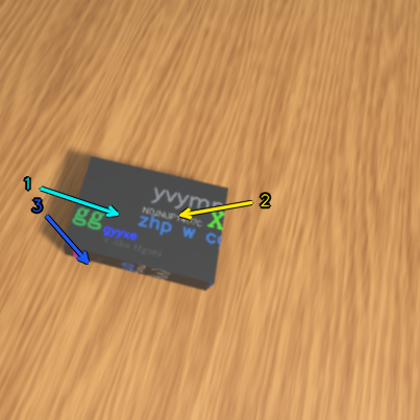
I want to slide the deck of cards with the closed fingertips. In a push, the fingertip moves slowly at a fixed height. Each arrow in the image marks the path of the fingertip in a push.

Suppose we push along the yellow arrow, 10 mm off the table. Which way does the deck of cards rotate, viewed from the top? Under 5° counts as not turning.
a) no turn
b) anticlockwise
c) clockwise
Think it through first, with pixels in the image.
The push goes from (251, 202) to (181, 215).
In the image, it goes mostly left.
The center of mass is at (146, 221).
The push's line passes through the center of mass.
Pushing left, through the center of mass, slides it with almost no turn.
Answer: a
